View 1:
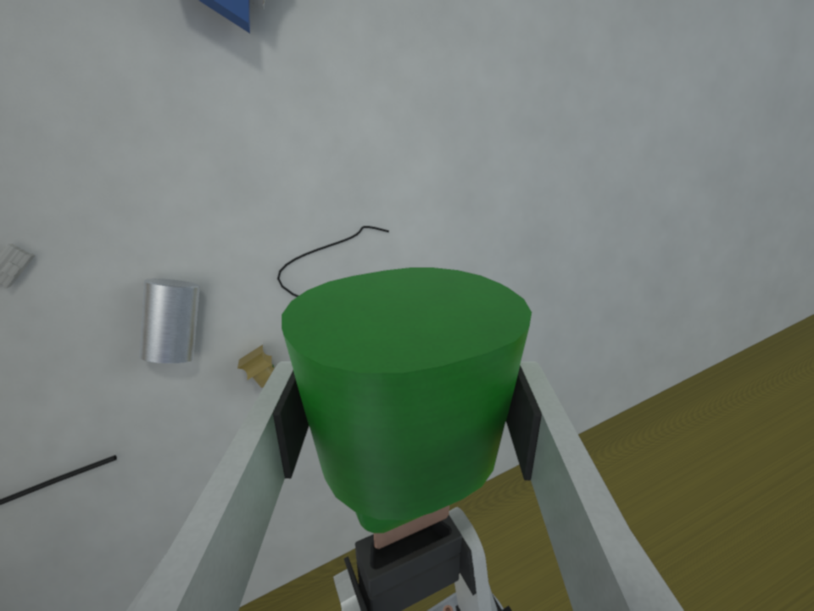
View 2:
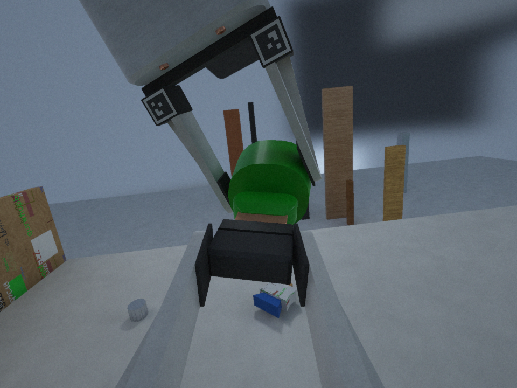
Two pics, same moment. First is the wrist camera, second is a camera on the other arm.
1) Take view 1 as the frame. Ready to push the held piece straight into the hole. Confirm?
Yes. It's lined up and straight, so slide it straight in.
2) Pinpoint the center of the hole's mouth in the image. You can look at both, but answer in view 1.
(408, 538)
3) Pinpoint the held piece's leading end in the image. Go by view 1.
(409, 524)
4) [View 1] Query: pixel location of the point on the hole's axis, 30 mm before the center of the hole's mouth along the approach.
(408, 469)
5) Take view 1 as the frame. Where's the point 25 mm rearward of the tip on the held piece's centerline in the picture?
(408, 465)
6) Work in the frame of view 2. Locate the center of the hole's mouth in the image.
(257, 233)
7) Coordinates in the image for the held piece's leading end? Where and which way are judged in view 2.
(260, 227)
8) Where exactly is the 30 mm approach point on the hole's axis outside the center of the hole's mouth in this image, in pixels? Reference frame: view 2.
(265, 204)
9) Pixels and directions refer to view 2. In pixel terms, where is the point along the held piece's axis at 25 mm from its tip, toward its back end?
(266, 203)
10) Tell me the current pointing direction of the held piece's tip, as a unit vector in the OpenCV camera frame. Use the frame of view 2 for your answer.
[-0.15, 0.40, -0.90]
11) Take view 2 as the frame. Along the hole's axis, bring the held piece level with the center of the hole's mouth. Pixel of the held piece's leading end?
(258, 234)
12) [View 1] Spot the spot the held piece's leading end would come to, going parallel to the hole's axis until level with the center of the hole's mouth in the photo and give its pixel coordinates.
(409, 537)
